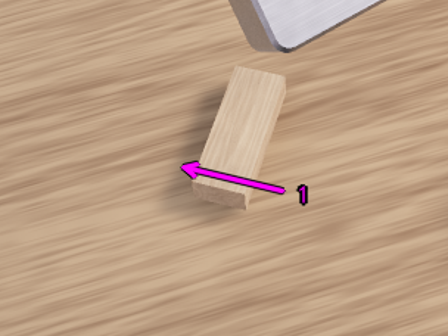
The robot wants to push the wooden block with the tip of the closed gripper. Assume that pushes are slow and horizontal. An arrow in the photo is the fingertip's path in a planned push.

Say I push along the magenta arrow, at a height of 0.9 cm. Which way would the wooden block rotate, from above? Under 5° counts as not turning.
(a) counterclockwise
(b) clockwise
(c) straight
b
